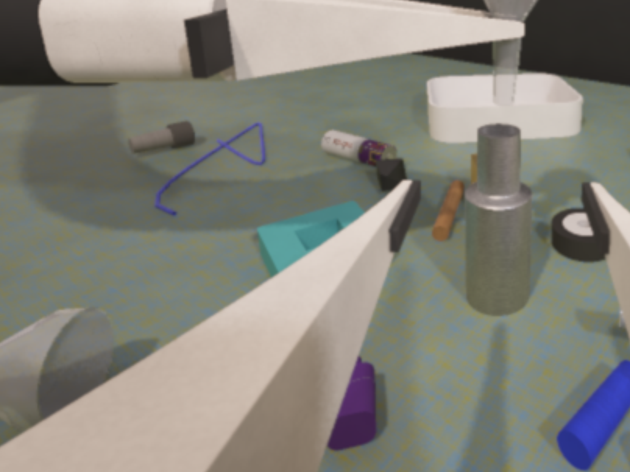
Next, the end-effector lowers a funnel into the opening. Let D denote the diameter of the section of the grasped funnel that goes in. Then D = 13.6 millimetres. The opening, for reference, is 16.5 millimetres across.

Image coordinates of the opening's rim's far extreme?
(499, 125)
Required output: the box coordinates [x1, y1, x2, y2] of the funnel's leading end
[492, 98, 514, 106]
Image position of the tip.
(503, 102)
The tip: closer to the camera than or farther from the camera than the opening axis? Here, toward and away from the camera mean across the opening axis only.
Farther
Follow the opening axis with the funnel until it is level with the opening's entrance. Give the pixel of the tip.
(503, 124)
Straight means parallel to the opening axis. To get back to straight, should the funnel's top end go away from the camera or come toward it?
Away
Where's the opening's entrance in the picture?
(498, 130)
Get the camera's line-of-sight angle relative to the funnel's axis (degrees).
68°
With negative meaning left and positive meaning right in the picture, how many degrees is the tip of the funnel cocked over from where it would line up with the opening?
-3°
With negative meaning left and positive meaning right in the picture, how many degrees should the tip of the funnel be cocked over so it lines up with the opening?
3°
